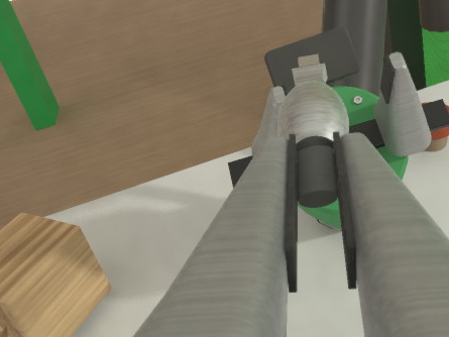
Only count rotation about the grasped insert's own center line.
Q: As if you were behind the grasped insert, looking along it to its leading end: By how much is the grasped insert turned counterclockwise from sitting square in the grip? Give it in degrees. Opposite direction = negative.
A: 7

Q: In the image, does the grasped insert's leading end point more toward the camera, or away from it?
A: Away

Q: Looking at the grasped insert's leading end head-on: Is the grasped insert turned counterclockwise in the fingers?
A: No
